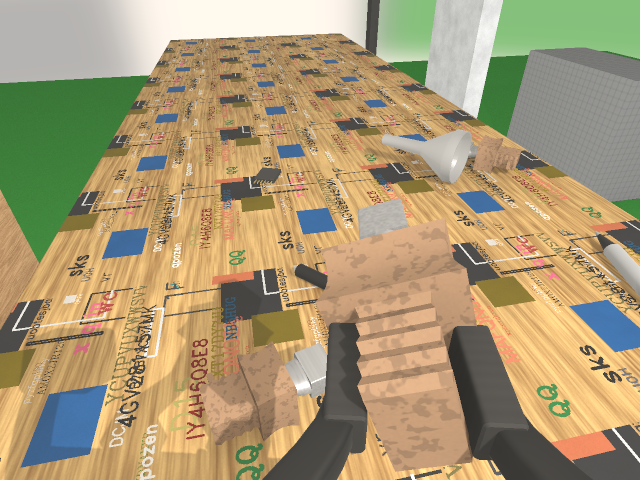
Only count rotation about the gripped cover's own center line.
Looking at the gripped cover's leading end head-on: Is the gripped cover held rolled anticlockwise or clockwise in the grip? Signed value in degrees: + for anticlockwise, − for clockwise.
-18
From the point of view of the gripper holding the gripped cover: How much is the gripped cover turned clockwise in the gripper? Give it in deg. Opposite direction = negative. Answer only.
-18
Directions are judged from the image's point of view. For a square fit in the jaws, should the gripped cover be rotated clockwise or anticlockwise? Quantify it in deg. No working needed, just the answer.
Clockwise, 18 deg
